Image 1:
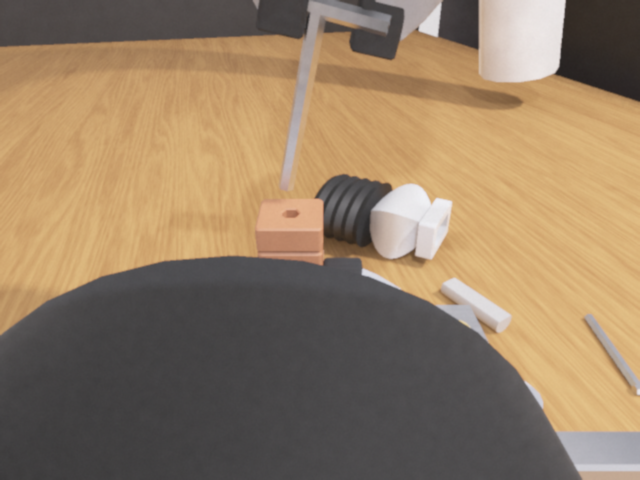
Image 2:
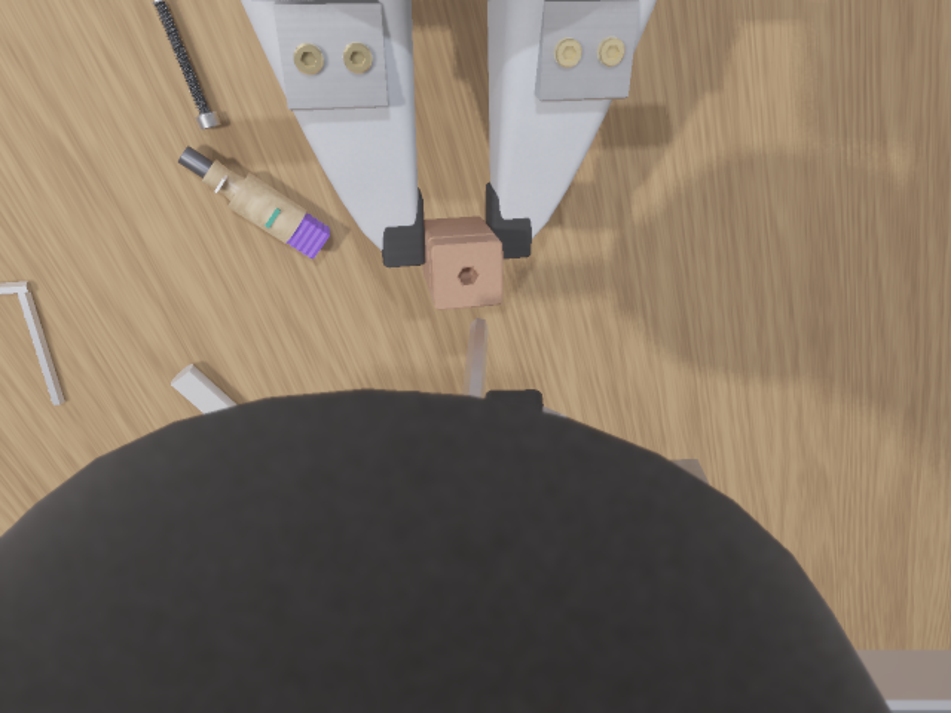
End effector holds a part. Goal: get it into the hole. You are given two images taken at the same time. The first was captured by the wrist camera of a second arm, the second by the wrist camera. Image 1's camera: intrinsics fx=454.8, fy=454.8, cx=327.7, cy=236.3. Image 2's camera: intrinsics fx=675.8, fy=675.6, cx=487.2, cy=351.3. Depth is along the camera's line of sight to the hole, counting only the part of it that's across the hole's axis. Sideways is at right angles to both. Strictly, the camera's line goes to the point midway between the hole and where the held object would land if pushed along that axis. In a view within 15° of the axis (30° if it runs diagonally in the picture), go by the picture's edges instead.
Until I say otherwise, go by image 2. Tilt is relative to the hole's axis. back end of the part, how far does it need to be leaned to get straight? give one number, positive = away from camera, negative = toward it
+6°

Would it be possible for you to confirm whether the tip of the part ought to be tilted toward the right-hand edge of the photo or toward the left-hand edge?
It ought to be tilted toward the left-hand edge.

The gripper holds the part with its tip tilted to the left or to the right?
The tip is tilted to the right.

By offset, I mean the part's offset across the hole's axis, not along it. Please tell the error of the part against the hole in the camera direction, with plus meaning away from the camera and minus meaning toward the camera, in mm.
+10.4 mm

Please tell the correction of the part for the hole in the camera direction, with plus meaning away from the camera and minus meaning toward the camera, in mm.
-10.4 mm

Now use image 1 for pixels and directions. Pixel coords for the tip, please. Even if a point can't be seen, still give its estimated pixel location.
(285, 188)

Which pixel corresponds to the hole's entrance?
(290, 213)

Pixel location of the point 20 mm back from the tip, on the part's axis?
(300, 108)

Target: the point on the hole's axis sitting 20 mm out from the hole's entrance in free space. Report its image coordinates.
(285, 125)

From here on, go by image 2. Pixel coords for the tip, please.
(479, 325)

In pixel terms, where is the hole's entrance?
(468, 276)

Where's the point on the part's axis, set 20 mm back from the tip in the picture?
(475, 365)

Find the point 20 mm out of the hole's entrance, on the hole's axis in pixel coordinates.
(487, 311)

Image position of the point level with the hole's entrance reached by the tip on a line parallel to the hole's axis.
(478, 324)

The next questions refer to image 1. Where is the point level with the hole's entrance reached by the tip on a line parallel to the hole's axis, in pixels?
(285, 191)

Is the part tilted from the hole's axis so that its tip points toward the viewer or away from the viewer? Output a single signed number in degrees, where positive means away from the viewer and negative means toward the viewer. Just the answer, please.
2

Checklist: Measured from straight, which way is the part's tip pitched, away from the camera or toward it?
The tip is pitched 2° away from the camera.

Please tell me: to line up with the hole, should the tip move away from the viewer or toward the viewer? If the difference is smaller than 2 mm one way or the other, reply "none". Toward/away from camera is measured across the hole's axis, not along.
toward

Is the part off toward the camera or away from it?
away
